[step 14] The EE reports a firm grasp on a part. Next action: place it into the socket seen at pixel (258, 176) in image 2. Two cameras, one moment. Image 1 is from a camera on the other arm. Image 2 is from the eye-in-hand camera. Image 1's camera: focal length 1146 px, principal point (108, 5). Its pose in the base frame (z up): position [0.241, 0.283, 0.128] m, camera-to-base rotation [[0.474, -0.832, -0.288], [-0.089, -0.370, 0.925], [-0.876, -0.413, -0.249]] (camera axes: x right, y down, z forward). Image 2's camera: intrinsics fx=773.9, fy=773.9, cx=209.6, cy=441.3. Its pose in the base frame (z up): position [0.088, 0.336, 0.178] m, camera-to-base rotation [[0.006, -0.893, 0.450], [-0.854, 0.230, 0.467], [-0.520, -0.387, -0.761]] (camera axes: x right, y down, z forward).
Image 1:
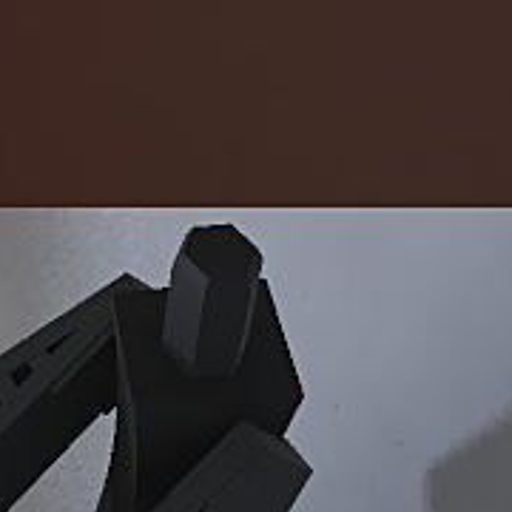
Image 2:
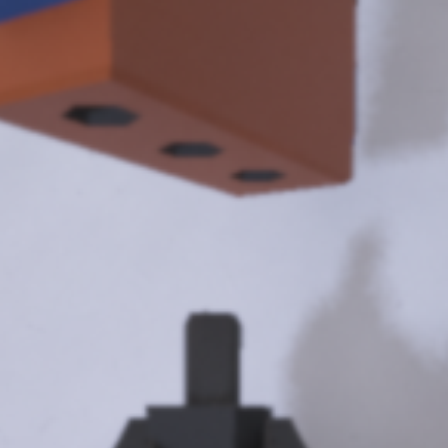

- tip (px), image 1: (220, 250)
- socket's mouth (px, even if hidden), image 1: (311, 124)
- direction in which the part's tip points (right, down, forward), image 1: [0.05, -0.79, -0.61]
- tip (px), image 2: (213, 313)
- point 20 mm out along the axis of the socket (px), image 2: (257, 276)
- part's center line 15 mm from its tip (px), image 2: (212, 387)
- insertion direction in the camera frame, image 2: [0.00, -0.99, -0.12]
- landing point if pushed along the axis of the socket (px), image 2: (213, 172)
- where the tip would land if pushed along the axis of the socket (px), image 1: (235, 86)
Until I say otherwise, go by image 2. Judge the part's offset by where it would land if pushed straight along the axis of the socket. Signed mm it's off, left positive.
8.9 mm
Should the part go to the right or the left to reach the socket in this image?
The right
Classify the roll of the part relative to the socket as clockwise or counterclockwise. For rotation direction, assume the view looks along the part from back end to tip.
clockwise
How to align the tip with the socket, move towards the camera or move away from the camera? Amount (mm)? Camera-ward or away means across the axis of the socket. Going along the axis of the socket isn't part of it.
3.4 mm away
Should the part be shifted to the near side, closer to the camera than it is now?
No
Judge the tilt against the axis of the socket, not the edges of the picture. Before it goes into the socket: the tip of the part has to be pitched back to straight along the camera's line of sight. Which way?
Toward the lens
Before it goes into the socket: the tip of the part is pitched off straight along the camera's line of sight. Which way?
Away from the lens
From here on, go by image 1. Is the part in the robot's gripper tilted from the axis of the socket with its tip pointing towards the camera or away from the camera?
away
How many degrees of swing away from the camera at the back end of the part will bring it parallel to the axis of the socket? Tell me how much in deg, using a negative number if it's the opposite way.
2
